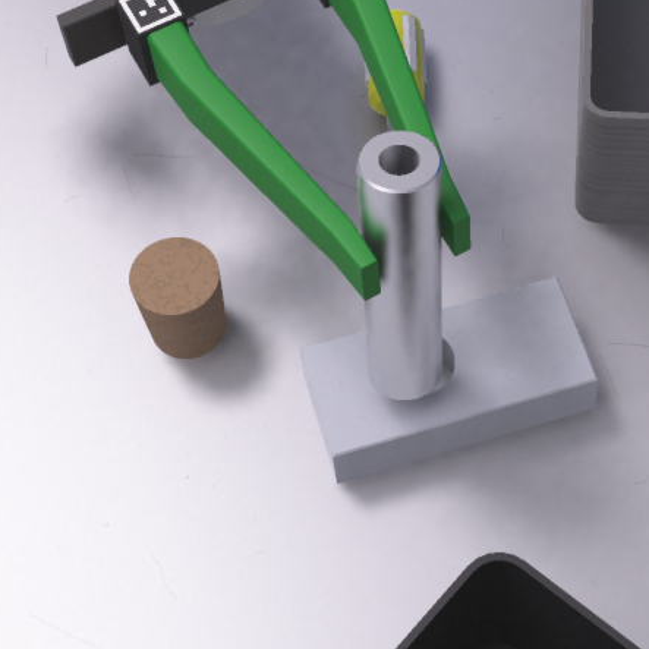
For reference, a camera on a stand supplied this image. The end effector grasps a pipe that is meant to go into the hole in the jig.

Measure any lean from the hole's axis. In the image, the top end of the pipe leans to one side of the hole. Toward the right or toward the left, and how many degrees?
Toward the right, 1.8°

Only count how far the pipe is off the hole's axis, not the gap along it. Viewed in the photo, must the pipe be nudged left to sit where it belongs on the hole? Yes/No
No

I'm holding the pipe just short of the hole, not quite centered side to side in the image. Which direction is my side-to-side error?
Leftward.

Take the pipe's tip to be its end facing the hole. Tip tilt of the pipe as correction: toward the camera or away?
As correction, the tip should be tilted 9.1° away from the camera.

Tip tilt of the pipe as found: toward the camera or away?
As found, the tip is tilted 9.1° toward the camera.

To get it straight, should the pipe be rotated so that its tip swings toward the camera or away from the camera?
Away from the camera

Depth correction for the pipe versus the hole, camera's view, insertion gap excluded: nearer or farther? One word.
farther

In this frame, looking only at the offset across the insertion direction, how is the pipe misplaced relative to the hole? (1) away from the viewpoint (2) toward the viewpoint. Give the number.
2
